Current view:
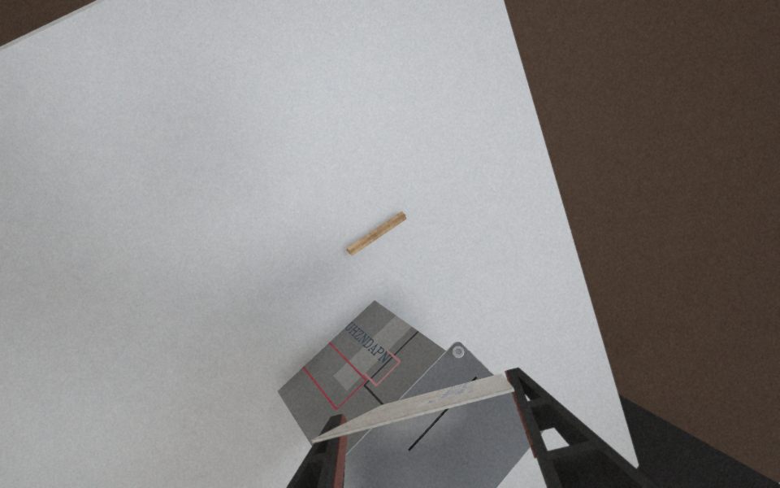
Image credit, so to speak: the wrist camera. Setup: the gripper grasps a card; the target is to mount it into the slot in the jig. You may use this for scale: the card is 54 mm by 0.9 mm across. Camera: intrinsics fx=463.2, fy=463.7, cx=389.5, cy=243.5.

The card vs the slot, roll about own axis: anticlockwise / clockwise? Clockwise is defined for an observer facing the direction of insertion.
clockwise
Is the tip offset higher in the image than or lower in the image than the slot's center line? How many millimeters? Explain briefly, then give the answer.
Tip at (440, 390), slot at (443, 412)
Gap along the axis ≈ 62.7 mm
Pushed straight in, it lands at (432, 402)
Its miss has a component of 10.4 px toward the top of the picture
Scale that way ≈ 1.91 px/mm
Offset = 10.4 / 1.91 = 5.4 mm
Answer: 5.4 mm higher
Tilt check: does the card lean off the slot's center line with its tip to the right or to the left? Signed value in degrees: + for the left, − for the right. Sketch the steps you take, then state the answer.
Tip at (440, 390)
50 mm back along its center line: (426, 402)
If it were straight, that would be at (451, 374)
The difference has a component of 25.5 px to the left
At about 3.03 px/mm, that's 25.5 / 3.03 = 8.4 mm
Its rear end leans asin(8.4 / 50) = 10° that way, so its tip points to the right
Answer: -10
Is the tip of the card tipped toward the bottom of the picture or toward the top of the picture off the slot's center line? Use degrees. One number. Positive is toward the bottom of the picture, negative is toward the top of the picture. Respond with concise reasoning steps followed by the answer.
Tip at (440, 390)
50 mm back along its center line: (426, 402)
If it were straight, that would be at (451, 374)
The difference has a component of 27.1 px toward the bottom of the picture
At about 3.15 px/mm, that's 27.1 / 3.15 = 8.6 mm
Its rear end leans asin(8.6 / 50) = 10° that way, so its tip points toward the top of the picture
Answer: -10
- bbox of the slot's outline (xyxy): [409, 377, 475, 449]
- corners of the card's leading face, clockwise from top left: (384, 404), (498, 374), (499, 376), (384, 406)
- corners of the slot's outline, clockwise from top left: (474, 377), (475, 379), (410, 449), (409, 448)
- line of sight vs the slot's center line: 6°
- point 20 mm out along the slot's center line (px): (446, 410)
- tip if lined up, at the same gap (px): (454, 403)
